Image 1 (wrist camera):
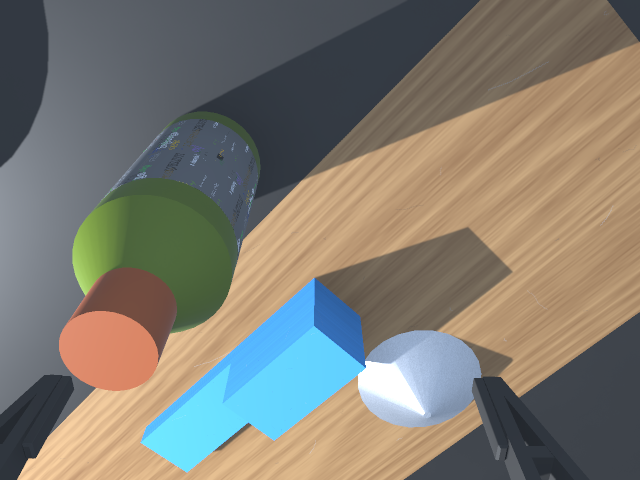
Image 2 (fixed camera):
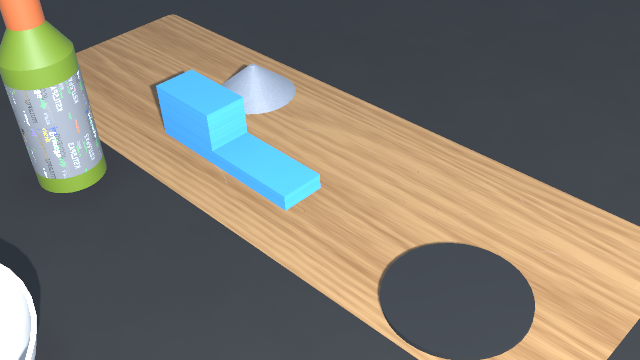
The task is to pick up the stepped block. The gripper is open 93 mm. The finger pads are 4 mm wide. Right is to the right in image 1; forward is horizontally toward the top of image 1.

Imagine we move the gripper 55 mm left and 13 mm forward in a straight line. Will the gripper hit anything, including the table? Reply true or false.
false
